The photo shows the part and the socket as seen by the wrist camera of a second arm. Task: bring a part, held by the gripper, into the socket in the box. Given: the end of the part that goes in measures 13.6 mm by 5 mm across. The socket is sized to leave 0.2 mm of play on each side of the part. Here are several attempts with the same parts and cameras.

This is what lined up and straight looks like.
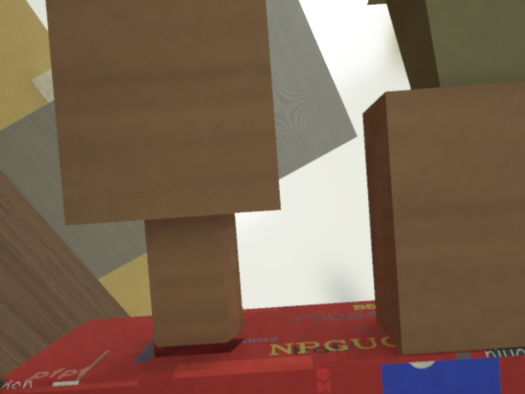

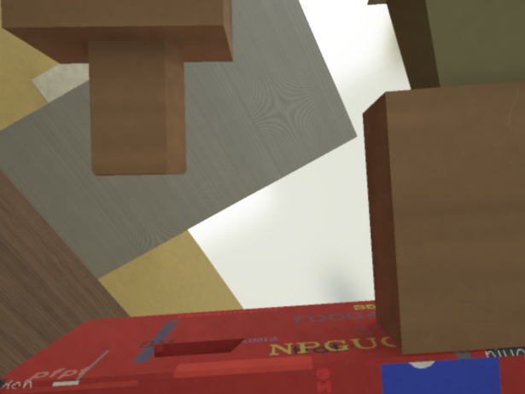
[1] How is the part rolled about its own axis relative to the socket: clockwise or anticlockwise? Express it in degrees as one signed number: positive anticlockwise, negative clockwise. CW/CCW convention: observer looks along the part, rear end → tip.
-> 2
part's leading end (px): (135, 174)
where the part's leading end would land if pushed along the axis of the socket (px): (149, 351)
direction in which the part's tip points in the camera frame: [0.02, 1.00, 0.03]

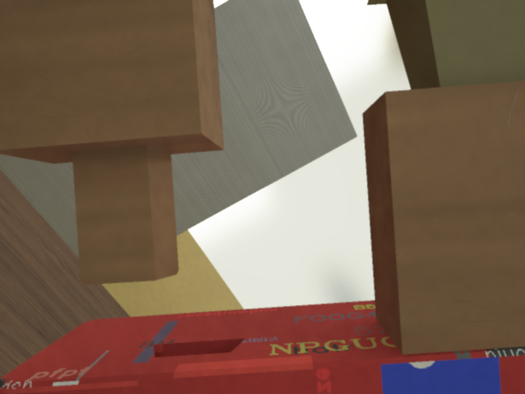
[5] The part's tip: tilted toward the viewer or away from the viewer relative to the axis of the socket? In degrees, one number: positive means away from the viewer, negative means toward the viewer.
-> -2
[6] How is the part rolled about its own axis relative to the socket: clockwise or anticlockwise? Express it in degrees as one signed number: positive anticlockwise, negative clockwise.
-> -3
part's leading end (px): (125, 279)
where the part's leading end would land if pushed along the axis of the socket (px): (132, 358)
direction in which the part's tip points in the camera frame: [0.07, 1.00, -0.01]

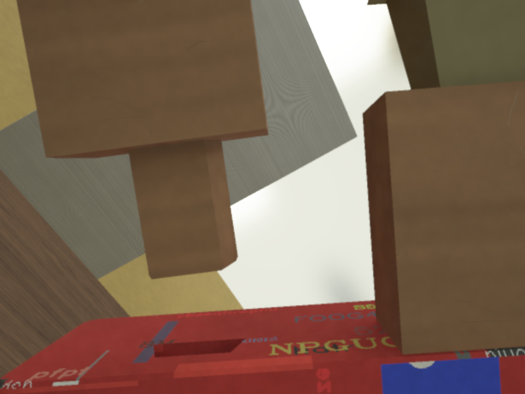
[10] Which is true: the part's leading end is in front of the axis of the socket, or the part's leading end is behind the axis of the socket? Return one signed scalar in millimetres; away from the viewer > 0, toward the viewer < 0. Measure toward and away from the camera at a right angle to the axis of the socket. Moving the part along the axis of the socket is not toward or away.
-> 0
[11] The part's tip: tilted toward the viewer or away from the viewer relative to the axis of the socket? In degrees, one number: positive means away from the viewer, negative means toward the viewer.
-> 4
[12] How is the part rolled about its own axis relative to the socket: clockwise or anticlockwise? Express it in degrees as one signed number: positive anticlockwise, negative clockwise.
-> 0
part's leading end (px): (190, 270)
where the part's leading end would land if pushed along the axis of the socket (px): (196, 347)
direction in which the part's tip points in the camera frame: [0.13, 0.99, 0.10]

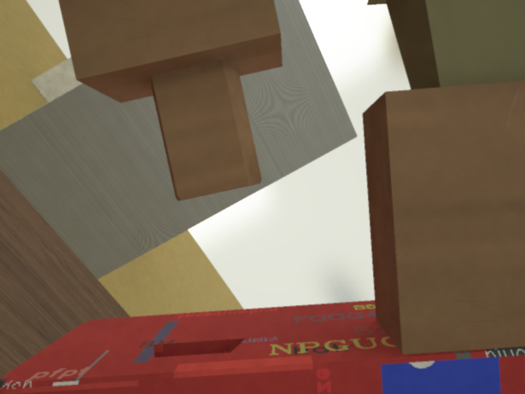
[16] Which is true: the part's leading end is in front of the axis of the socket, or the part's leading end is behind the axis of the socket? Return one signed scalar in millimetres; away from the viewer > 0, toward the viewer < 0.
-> 1
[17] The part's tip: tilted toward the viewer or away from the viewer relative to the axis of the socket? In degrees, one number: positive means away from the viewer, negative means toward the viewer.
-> -2
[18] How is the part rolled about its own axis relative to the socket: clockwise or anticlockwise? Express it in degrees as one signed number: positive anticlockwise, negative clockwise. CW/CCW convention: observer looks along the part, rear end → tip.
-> -1
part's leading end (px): (216, 192)
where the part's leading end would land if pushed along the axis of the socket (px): (228, 340)
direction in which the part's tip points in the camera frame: [0.21, 0.98, 0.03]

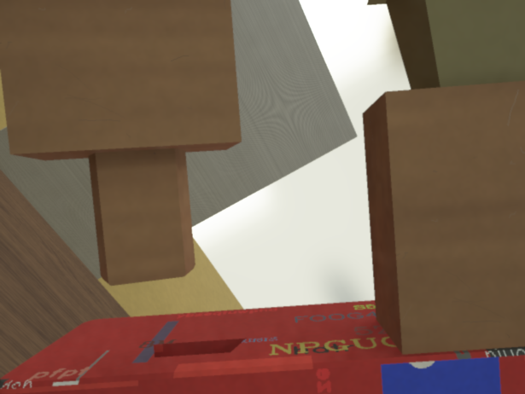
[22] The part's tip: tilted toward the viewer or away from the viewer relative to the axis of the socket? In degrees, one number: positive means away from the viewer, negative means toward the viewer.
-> 2
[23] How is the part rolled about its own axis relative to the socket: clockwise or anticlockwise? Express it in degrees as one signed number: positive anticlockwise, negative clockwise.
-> 15
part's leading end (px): (148, 277)
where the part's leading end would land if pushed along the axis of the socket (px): (154, 351)
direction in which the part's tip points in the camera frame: [0.07, 0.99, 0.07]

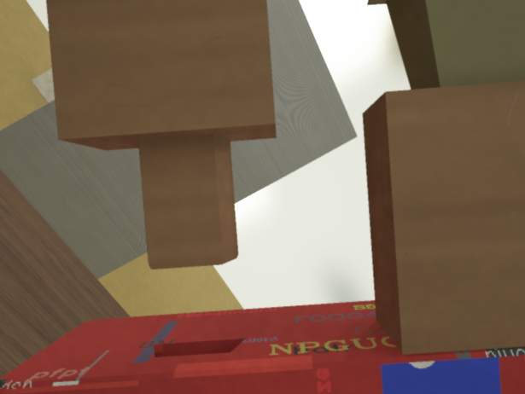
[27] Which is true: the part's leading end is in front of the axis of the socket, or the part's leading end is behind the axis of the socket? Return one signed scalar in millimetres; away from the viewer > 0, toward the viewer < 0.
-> 0
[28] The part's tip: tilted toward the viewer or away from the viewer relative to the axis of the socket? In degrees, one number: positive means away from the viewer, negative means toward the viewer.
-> 0
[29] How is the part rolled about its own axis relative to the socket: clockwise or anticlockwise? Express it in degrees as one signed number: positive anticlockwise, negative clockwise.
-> 0
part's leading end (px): (189, 264)
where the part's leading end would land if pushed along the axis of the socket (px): (196, 347)
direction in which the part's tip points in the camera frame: [0.07, 1.00, 0.03]

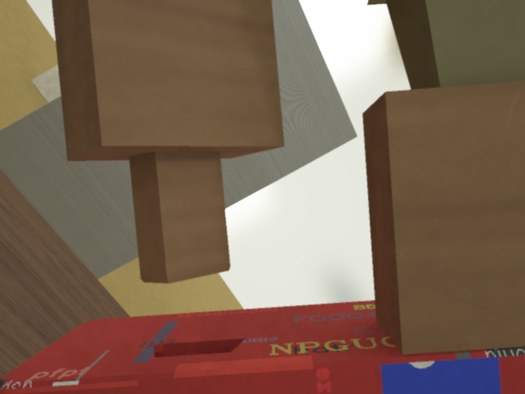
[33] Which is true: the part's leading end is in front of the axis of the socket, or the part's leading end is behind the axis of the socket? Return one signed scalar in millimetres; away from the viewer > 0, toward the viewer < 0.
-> 2
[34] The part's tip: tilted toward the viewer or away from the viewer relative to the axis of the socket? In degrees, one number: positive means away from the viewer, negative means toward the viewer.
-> -1
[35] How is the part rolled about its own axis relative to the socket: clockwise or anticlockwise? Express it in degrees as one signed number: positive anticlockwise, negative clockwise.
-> 40
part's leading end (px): (192, 275)
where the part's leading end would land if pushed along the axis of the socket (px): (197, 344)
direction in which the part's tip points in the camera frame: [0.09, 1.00, 0.02]
